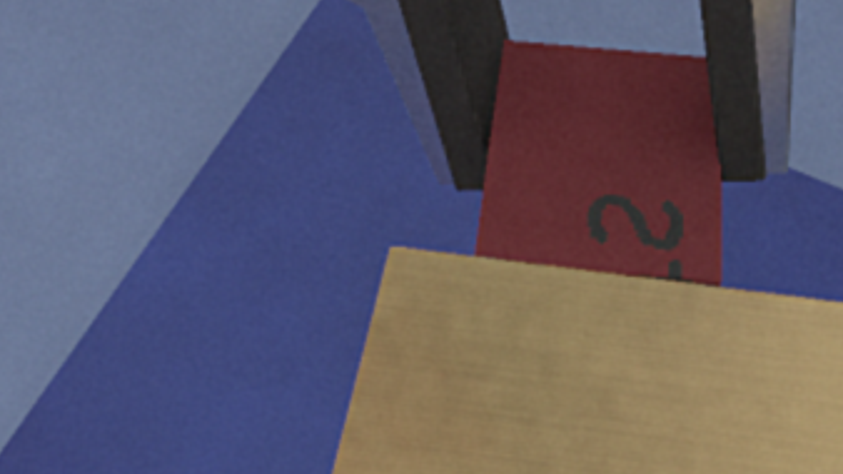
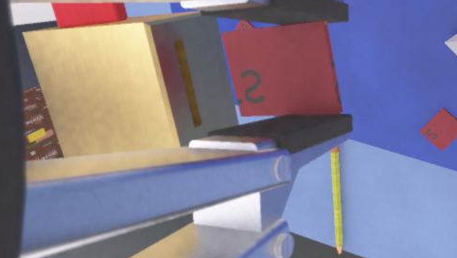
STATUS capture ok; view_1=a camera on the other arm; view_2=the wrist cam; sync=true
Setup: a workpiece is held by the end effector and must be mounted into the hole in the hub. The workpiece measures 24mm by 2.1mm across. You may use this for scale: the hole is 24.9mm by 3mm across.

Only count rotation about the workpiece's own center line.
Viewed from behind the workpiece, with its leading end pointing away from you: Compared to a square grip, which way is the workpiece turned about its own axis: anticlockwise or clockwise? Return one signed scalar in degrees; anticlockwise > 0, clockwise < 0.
+13
